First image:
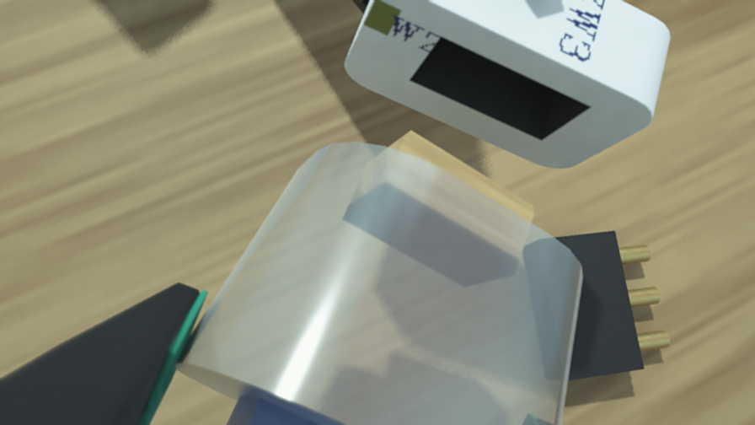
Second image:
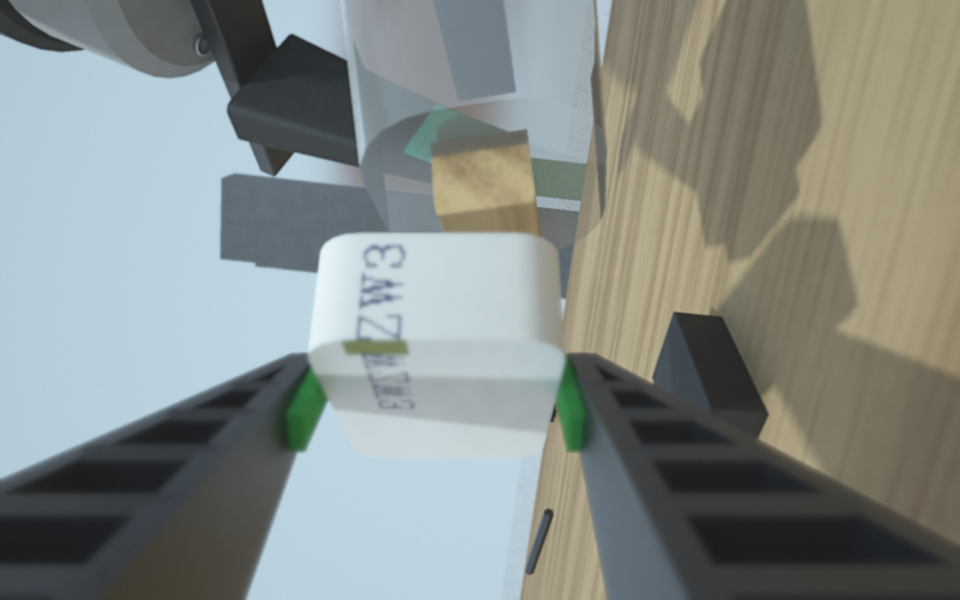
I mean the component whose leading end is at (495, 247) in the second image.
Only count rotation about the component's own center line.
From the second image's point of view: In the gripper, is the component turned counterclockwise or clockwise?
counterclockwise
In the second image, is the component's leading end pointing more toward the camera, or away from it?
toward
